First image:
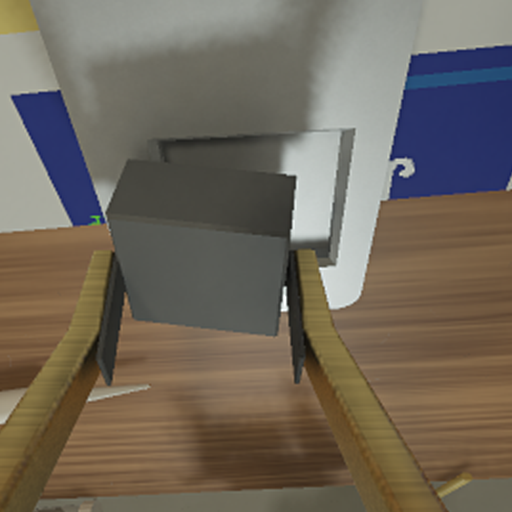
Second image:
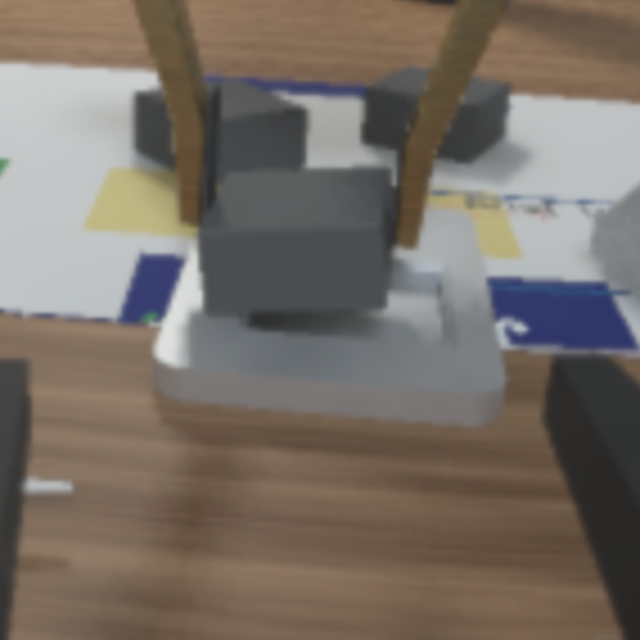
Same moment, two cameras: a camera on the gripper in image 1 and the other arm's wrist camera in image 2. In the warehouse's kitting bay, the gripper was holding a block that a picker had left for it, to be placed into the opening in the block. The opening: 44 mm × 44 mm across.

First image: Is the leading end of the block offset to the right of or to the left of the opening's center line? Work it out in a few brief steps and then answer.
Leading end at (214,225), opening at (253,211)
Gap along the axis ≈ 3.3 mm
Pushed straight in, it lands at (214,216)
Its miss has a component of 39.6 px left
Scale that way ≈ 3.76 px/mm
Offset = 39.6 / 3.76 = 10.5 mm
Final answer: Left
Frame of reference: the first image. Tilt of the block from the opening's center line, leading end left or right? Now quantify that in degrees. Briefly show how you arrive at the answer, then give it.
Leading end at (214,225)
20 mm back along its center line: (200,284)
If it were straight, that would be at (213,284)
The difference has a component of 12.7 px left
At about 4.18 px/mm, that's 12.7 / 4.18 = 3.0 mm
Its tail end leans asin(3.0 / 20) = 9° that way, so its leading end points right
Final answer: Right, 9°
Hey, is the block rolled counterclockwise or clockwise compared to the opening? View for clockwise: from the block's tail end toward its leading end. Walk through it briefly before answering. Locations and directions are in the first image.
Across its leading end, its midline runs from (143,217) to (286,232)
Matched to the opening, that would run from (144,221) to (286,229)
So it's rolled about 4° clockwise
Final answer: Clockwise
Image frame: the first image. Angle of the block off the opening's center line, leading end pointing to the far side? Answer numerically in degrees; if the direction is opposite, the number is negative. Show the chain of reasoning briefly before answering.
If it were straight, the block would be seen about 44° from end-on
It's seen about 46° from end-on
Its tail end leans 46 - 44 = 2° to the far side, so its leading end points to the near side
Final answer: -2
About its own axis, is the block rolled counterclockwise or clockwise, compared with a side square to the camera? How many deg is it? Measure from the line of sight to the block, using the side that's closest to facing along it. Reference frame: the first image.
Counterclockwise, 11°
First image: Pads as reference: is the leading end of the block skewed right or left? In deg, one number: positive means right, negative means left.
9
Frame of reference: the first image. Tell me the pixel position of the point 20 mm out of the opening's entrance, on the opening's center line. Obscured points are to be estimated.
(256,268)
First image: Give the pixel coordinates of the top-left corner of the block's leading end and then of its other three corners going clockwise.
(132,159), (293,175), (280,278), (152,264)
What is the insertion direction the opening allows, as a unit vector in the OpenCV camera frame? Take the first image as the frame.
[-0.02, -0.78, 0.63]
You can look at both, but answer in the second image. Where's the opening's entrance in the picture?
(350,293)
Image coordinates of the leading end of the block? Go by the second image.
(305,278)
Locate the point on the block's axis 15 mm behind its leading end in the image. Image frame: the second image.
(300,216)
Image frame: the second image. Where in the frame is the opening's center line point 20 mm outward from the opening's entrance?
(357,211)
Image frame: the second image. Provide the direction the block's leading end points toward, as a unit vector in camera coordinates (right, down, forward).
[0.12, 0.95, 0.27]
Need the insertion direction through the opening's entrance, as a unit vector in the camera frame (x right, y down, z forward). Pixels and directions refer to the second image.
[-0.03, 0.96, 0.29]
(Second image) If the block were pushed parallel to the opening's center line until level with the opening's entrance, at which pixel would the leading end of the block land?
(304,292)
